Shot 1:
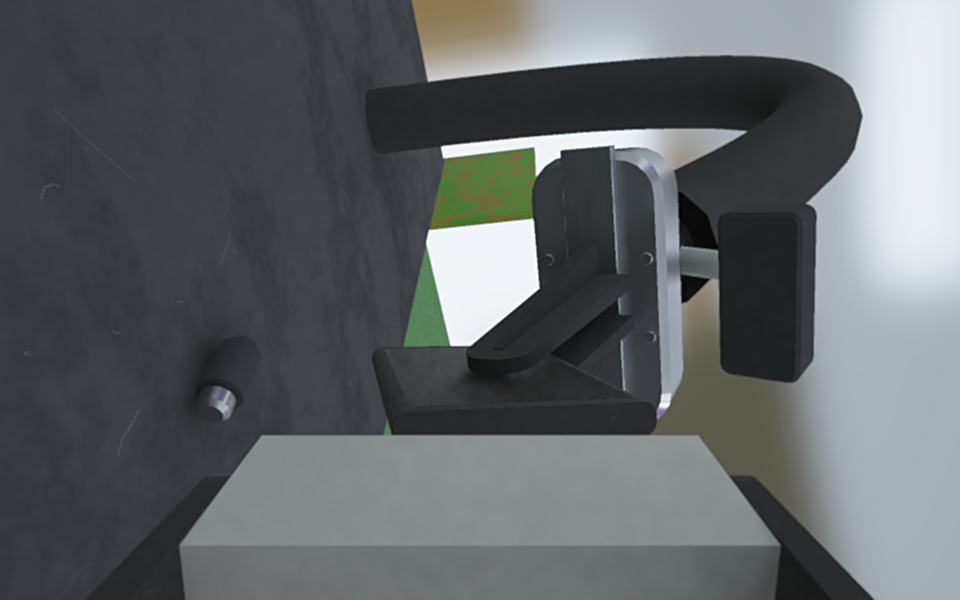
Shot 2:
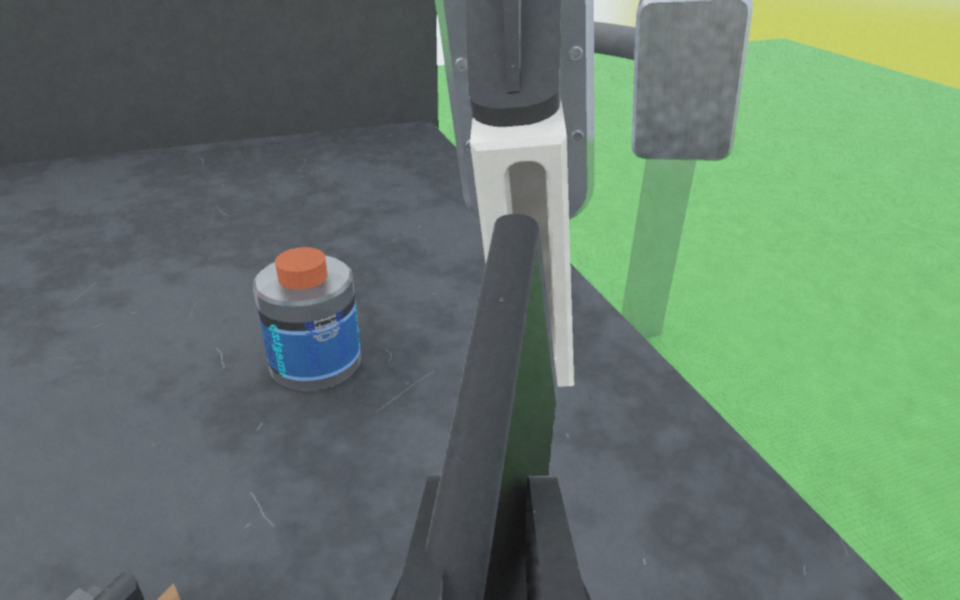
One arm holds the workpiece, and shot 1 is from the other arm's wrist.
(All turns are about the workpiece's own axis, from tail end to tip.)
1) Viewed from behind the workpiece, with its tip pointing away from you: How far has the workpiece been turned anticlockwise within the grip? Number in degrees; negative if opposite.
8
